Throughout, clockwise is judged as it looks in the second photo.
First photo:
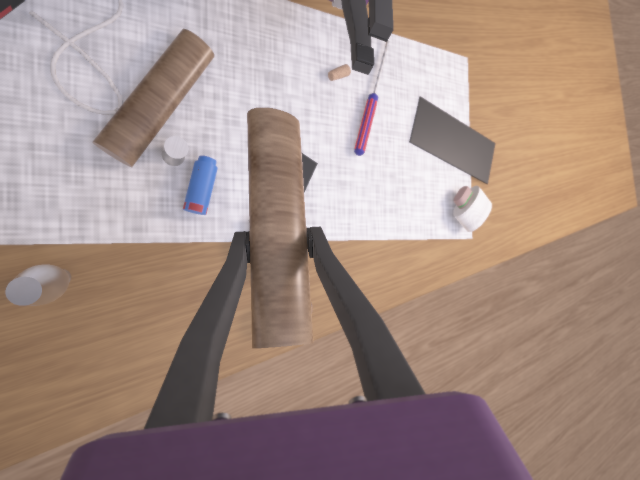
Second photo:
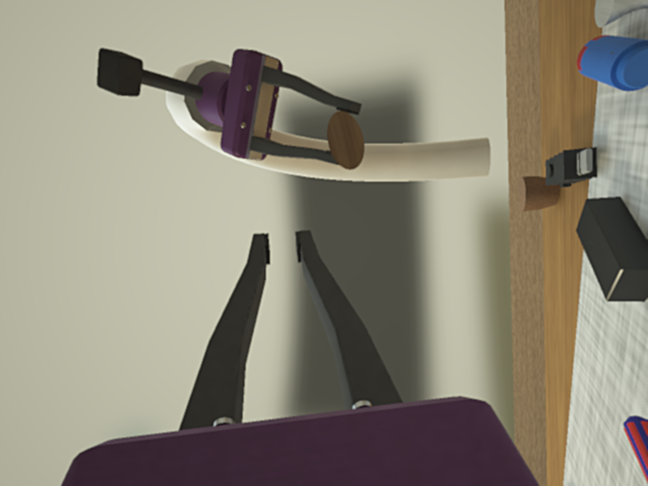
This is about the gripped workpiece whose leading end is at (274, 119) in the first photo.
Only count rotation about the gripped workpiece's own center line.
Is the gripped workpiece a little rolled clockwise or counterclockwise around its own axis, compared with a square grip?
Counterclockwise
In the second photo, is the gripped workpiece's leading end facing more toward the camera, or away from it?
Toward
